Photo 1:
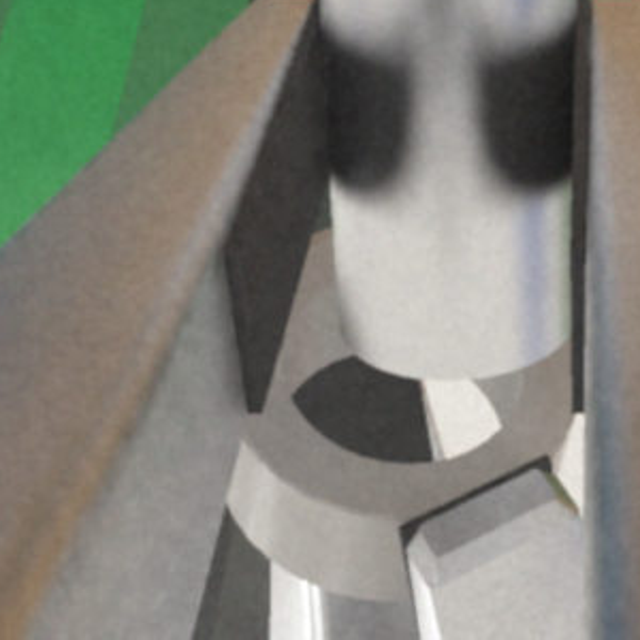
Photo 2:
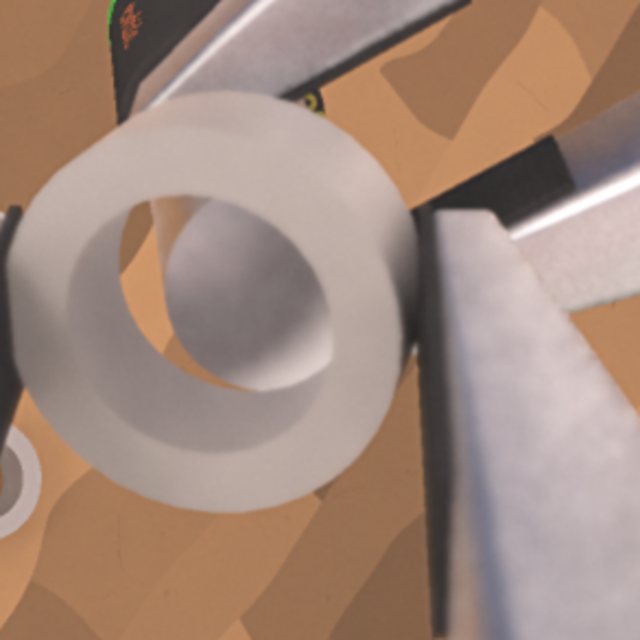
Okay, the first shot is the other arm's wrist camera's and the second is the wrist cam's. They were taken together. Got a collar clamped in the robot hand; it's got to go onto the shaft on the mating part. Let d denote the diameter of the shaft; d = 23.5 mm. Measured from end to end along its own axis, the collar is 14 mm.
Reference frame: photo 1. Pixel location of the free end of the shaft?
(458, 313)
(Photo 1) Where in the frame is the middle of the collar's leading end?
(405, 360)
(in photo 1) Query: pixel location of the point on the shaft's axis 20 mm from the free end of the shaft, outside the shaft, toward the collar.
(463, 485)
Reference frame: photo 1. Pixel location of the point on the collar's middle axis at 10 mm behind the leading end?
(394, 420)
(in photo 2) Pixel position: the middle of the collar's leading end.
(239, 274)
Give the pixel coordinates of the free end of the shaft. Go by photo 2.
(280, 286)
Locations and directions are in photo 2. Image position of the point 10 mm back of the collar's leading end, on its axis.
(209, 312)
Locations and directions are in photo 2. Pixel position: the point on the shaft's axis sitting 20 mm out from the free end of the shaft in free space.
(307, 364)
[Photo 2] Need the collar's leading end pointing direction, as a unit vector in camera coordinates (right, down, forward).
[0.20, -0.31, 0.93]
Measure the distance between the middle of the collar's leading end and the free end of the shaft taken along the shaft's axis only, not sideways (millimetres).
6.6 mm
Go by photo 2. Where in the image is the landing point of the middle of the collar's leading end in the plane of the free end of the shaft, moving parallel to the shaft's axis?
(232, 252)
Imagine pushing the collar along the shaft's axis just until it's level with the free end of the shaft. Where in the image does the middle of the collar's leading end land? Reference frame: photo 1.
(402, 302)
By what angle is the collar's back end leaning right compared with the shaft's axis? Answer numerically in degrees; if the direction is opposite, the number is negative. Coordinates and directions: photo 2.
-20
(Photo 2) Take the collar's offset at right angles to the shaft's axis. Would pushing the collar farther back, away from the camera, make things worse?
No
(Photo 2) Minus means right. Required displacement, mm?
-3.5 mm
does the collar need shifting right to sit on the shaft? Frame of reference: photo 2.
yes
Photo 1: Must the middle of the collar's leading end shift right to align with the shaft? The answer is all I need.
yes
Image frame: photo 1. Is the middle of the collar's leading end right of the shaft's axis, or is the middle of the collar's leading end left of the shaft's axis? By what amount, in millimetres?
left, 5.5 mm
